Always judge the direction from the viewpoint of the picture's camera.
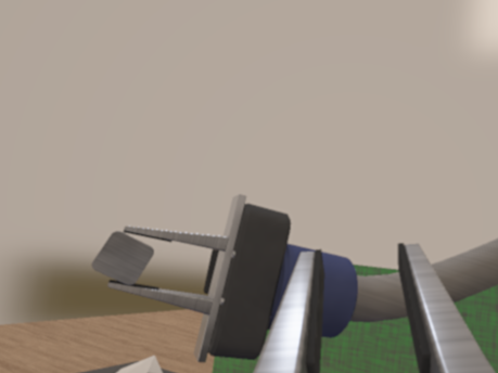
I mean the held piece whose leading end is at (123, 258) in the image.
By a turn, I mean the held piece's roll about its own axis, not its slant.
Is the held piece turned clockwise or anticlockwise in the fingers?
Clockwise
